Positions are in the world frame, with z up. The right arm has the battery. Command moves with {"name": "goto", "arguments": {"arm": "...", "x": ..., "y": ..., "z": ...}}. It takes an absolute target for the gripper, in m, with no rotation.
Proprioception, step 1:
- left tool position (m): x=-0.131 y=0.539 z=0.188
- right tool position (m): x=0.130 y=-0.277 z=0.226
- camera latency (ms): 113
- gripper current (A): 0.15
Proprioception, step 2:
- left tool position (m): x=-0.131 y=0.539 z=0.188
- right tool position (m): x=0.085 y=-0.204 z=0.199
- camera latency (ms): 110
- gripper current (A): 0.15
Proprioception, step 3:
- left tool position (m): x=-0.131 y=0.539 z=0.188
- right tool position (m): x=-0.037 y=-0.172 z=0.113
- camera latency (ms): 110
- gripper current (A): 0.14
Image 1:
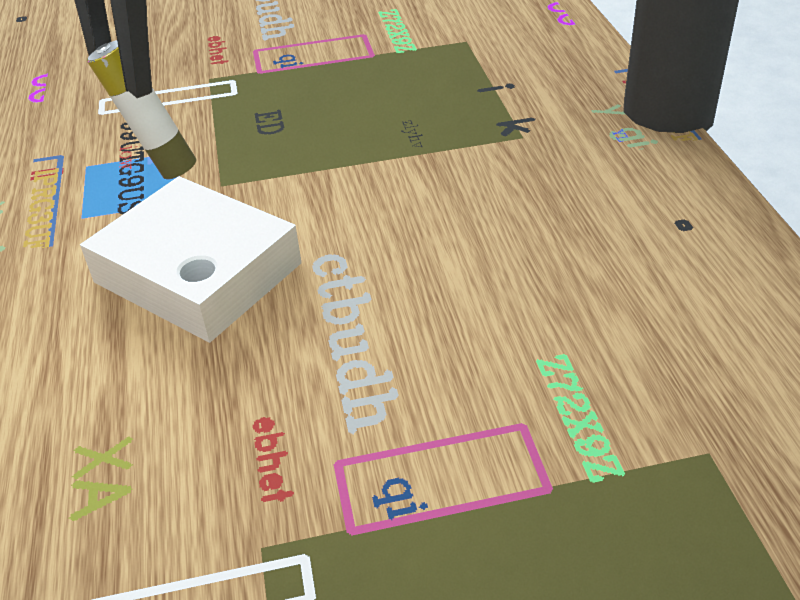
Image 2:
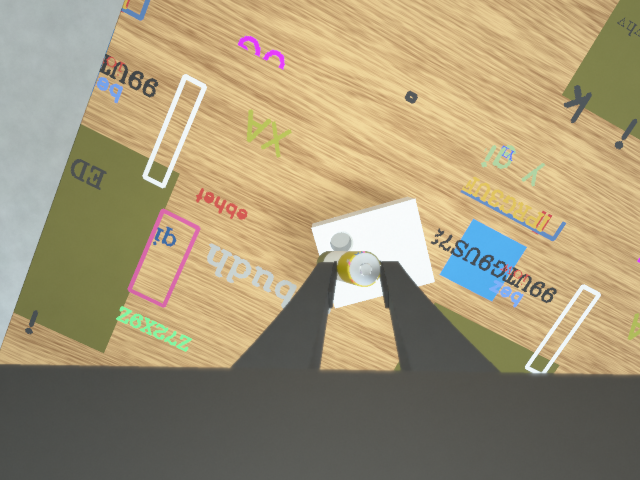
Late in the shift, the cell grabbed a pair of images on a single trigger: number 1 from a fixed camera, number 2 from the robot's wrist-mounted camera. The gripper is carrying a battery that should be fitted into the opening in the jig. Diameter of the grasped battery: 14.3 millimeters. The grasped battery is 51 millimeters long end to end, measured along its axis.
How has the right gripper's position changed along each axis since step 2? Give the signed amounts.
x=-0.122 y=0.032 z=-0.086
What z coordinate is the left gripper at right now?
0.188
